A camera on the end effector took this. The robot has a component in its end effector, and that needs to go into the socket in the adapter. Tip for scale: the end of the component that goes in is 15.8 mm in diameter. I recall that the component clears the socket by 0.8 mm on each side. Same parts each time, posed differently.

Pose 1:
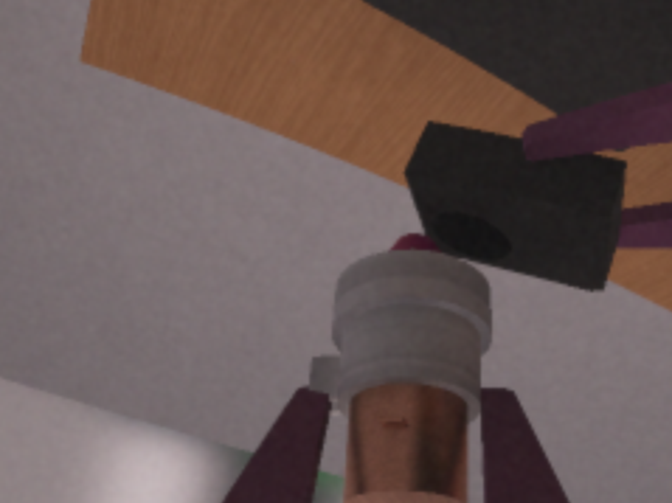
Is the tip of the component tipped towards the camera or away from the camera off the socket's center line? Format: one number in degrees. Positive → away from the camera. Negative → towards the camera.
12
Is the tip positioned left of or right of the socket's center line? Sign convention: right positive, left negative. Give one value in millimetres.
-9.9
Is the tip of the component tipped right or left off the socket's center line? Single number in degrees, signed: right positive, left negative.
-17

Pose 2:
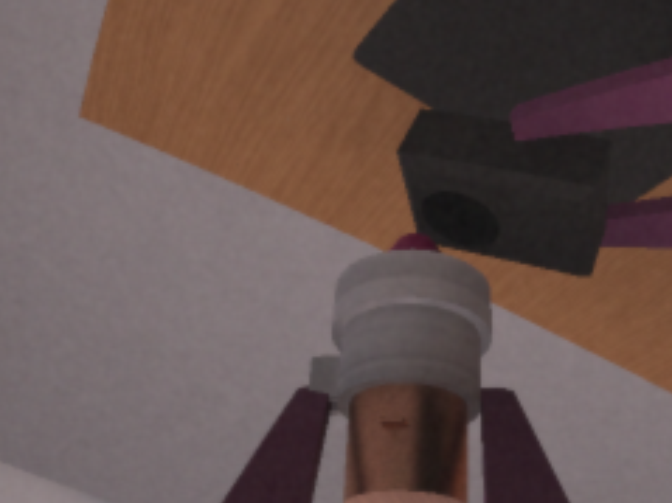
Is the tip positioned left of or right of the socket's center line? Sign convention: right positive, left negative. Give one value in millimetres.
-6.3
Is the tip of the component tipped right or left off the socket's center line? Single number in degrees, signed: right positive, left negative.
-18
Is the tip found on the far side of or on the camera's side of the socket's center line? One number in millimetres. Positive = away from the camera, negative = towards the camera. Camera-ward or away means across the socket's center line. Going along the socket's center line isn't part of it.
-0.2

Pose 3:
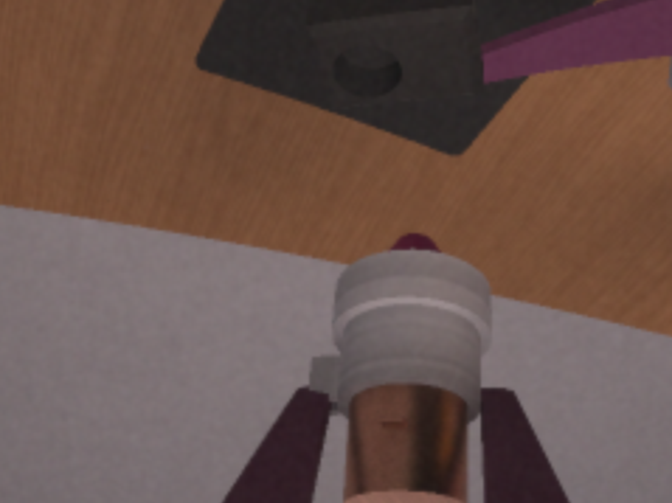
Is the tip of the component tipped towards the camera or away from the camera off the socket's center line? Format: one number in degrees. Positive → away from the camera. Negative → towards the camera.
-1
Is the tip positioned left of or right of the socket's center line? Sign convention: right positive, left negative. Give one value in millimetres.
14.4
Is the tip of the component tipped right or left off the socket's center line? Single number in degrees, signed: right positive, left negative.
0
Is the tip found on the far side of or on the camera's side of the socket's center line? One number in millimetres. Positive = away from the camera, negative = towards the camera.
-2.4

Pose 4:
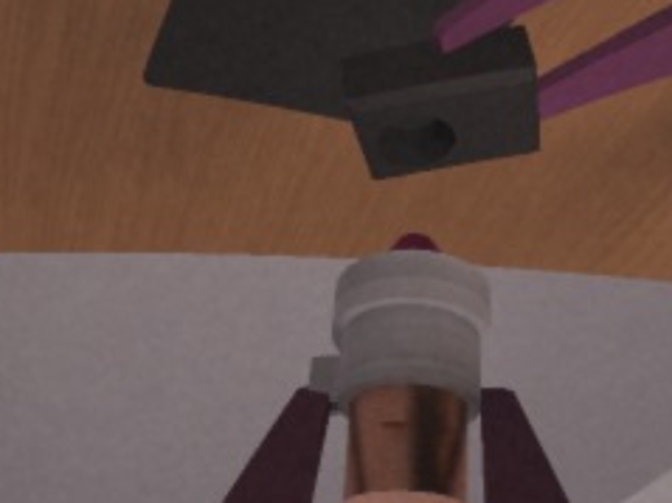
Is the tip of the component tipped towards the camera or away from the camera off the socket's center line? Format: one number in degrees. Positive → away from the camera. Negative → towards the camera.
4
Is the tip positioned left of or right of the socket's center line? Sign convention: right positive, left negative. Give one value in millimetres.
-3.1
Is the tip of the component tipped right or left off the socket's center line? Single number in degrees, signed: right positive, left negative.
8

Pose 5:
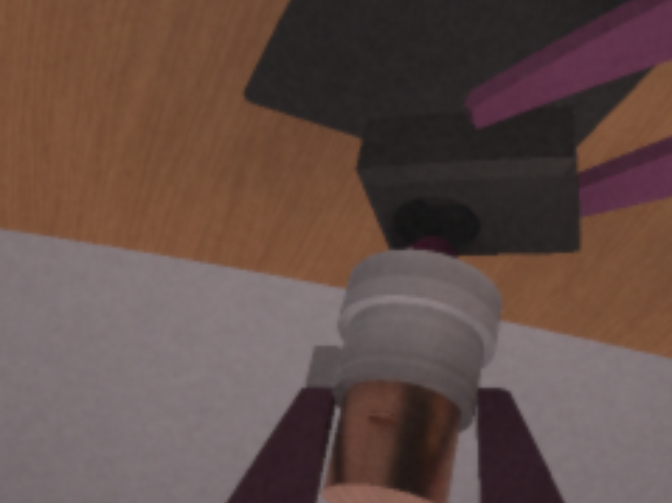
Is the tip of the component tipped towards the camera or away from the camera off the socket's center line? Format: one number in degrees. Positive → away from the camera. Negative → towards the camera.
1
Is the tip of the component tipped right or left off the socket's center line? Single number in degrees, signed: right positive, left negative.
4
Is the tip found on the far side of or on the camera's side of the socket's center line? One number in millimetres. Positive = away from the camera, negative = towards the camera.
5.6

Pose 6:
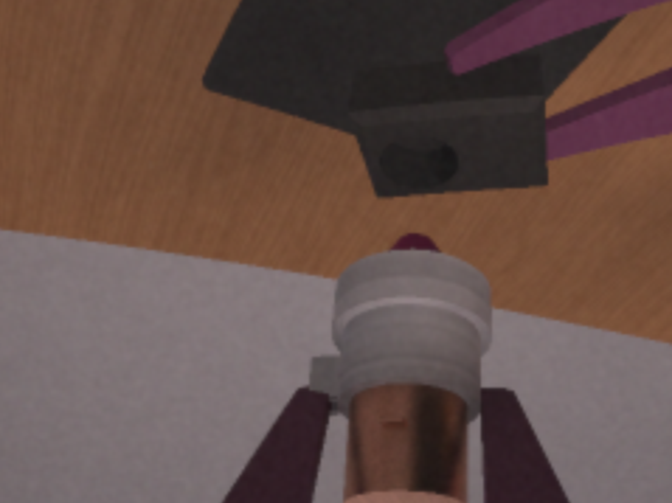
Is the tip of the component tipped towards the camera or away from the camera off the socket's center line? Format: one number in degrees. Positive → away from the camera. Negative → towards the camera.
0
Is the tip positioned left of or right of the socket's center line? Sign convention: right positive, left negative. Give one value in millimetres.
0.0
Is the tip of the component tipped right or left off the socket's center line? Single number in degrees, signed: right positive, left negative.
0
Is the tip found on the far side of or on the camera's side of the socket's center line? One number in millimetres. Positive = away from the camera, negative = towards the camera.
0.0

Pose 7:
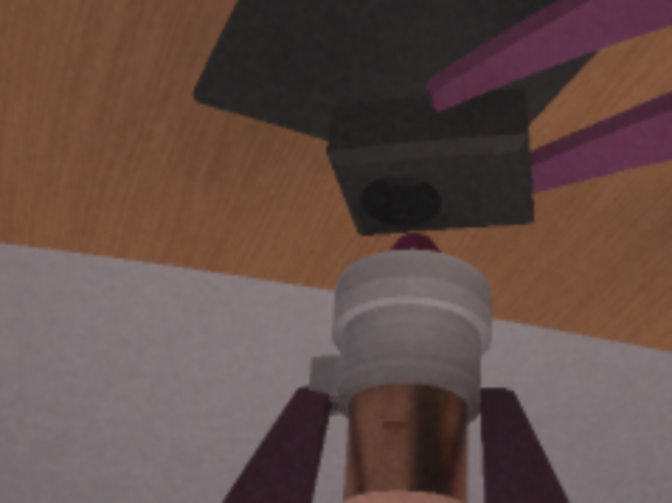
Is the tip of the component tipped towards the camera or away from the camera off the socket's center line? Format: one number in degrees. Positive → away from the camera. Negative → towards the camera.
0
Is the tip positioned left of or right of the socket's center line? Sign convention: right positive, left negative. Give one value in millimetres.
3.5
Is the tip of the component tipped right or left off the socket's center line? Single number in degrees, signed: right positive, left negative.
0
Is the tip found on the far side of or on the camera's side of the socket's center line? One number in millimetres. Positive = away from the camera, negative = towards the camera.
-1.4

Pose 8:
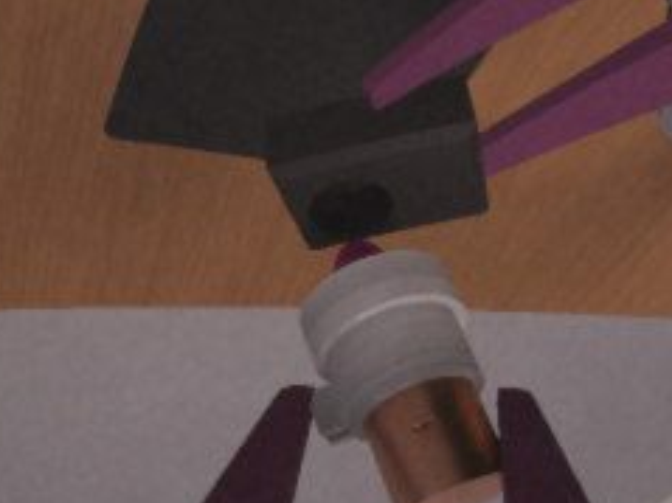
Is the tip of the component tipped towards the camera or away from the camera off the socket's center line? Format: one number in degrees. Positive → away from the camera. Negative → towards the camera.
0
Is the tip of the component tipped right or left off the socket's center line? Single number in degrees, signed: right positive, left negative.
-13
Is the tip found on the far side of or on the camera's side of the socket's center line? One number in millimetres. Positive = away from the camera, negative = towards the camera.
3.6
